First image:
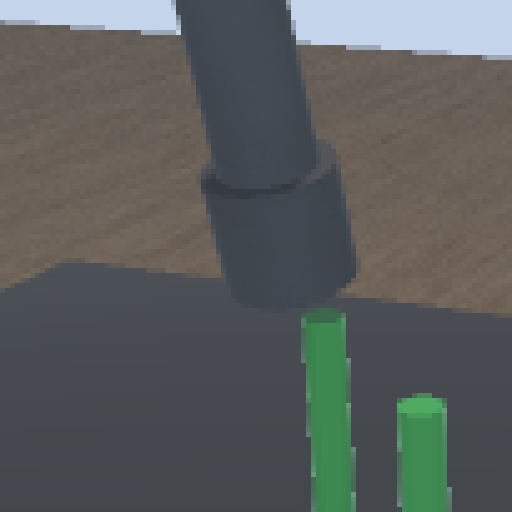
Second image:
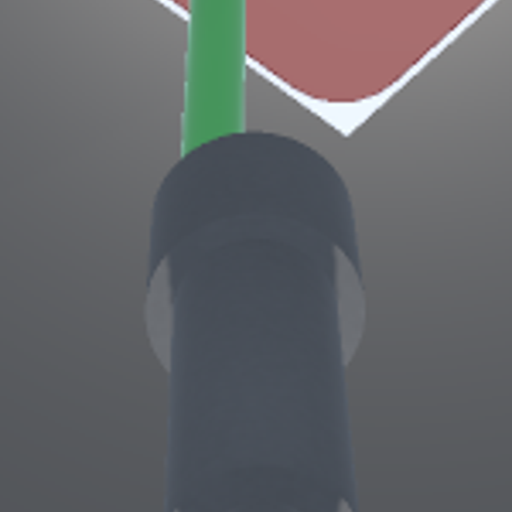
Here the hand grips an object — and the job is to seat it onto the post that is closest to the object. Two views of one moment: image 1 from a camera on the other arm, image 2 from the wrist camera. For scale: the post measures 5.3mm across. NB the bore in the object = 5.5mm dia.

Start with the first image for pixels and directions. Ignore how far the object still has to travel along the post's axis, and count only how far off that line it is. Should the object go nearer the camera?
Yes
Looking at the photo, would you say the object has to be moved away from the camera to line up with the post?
No
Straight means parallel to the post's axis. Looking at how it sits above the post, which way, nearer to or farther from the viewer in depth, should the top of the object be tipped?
Away from the viewer
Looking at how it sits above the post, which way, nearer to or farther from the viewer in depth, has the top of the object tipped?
Toward the viewer
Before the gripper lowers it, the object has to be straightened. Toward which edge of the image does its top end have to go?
Right
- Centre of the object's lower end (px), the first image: [293, 277]
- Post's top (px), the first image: [323, 316]
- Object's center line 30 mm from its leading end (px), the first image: [241, 47]
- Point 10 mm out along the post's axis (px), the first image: [318, 238]
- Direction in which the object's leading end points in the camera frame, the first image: [0.10, 0.83, 0.55]
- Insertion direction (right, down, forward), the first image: [0.00, 0.92, 0.38]
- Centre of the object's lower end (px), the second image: [252, 223]
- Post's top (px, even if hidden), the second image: [210, 192]
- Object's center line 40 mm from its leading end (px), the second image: [261, 500]
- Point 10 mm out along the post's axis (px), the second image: [207, 270]
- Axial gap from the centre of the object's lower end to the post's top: 4.9 mm
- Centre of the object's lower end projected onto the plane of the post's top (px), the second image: [252, 186]
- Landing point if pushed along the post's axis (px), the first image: [295, 314]
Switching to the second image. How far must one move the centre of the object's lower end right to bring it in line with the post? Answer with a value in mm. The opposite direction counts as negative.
-3.5
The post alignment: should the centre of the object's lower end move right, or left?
Left
